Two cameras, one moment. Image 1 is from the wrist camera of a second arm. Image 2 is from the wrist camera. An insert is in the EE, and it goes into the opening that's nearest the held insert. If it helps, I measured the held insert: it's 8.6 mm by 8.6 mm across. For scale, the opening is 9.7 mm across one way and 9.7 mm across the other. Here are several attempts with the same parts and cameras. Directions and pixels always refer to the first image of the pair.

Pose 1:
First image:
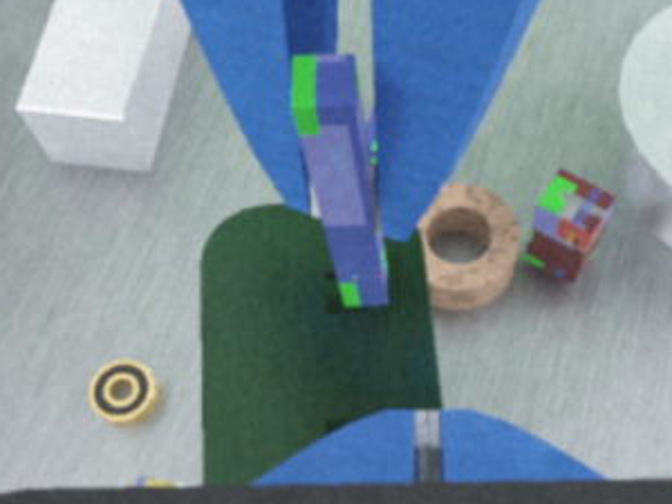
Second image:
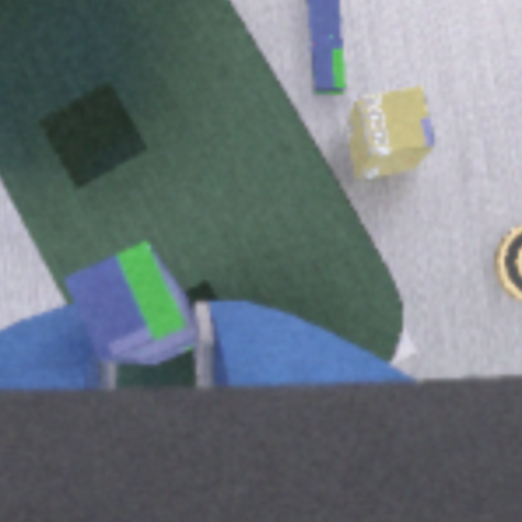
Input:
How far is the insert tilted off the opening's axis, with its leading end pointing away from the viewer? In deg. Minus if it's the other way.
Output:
+1
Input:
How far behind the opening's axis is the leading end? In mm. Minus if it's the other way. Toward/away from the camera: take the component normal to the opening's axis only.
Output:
-0.8

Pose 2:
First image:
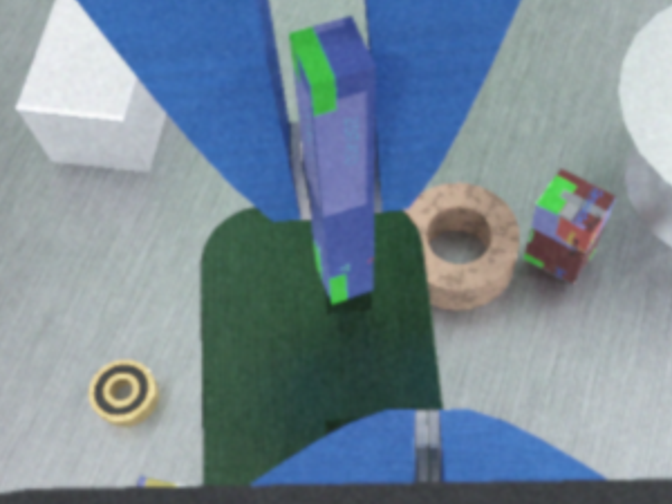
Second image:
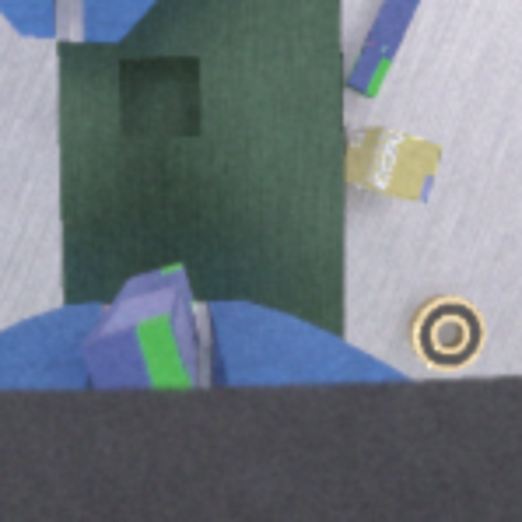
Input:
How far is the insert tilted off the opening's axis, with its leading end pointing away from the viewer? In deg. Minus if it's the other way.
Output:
+1
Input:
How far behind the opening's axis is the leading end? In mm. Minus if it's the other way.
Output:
-2.7

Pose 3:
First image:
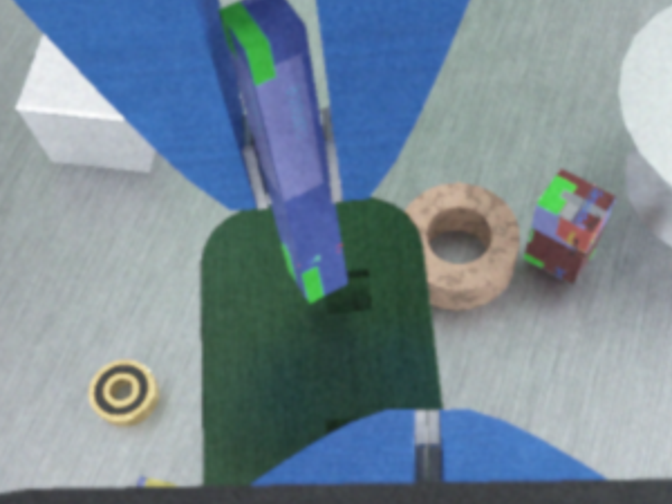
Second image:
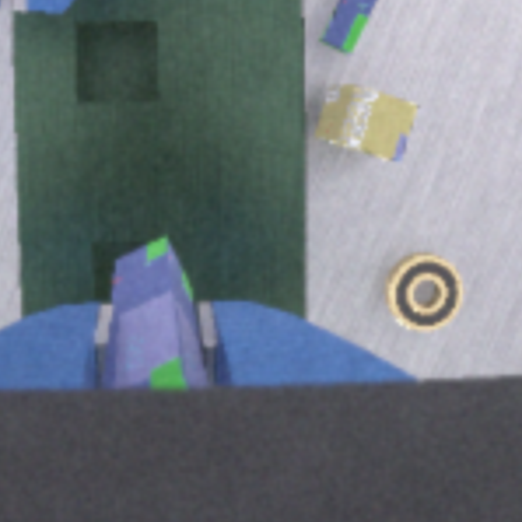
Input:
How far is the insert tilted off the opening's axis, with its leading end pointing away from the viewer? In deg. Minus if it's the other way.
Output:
-4
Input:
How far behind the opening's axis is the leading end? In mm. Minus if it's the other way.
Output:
-0.7

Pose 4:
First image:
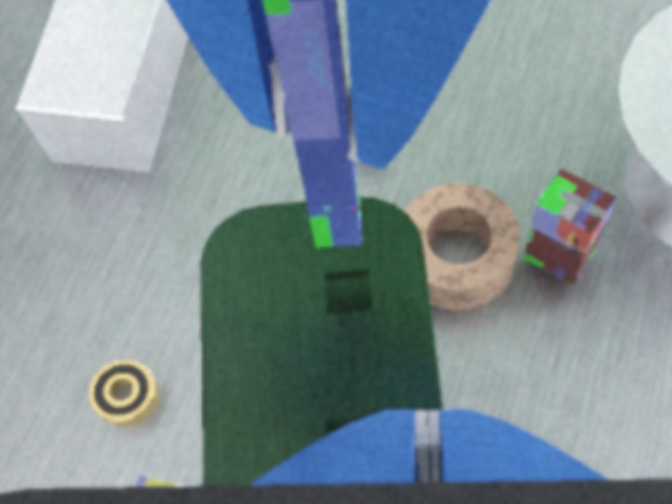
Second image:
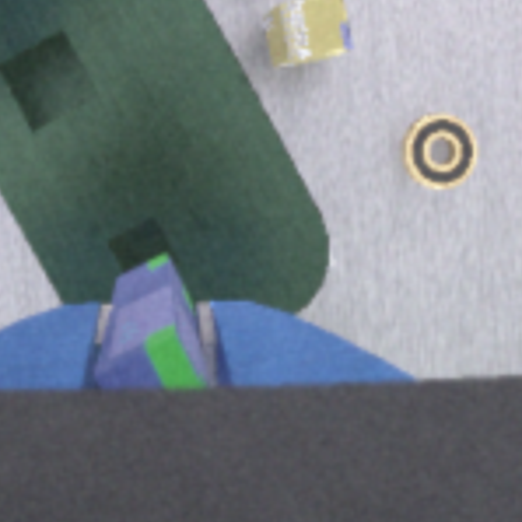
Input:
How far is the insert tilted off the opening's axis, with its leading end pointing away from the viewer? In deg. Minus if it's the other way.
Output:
0
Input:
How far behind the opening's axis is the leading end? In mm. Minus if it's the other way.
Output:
+3.9

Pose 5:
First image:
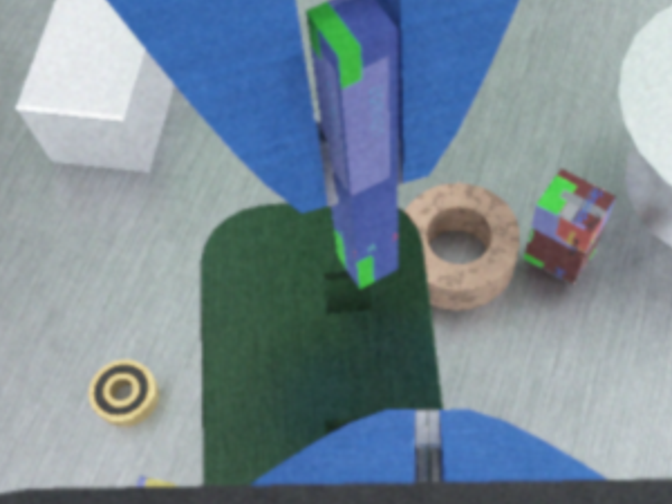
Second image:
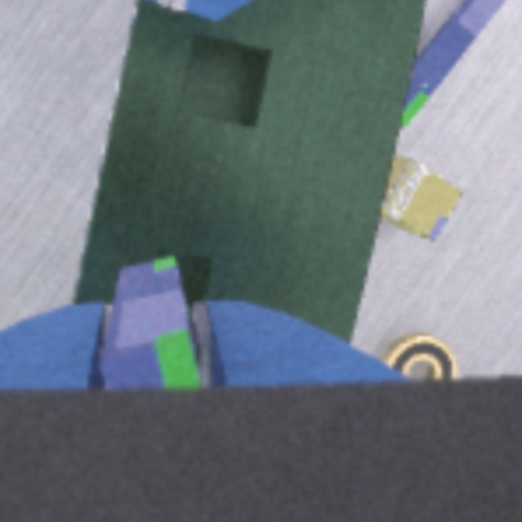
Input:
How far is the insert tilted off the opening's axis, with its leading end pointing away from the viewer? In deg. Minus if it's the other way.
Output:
0
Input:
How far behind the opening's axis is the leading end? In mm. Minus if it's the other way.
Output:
+0.2

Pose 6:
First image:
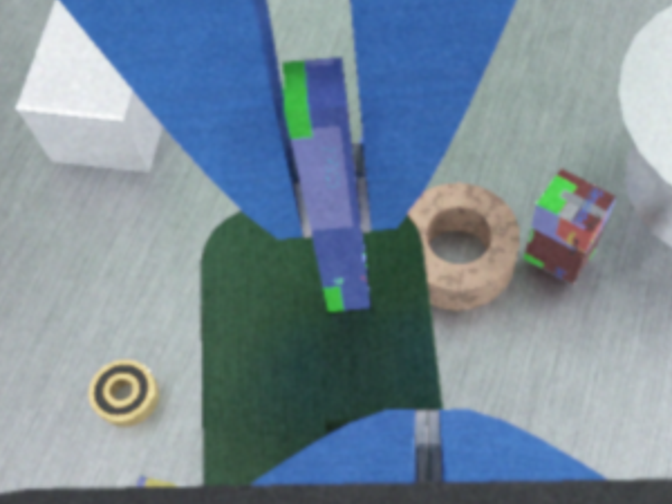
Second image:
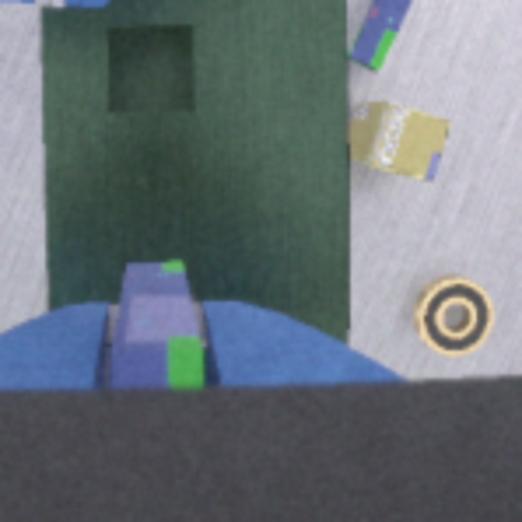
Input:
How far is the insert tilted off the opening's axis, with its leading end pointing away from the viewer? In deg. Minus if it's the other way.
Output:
0
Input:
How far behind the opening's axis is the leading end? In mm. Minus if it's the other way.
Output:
0.0
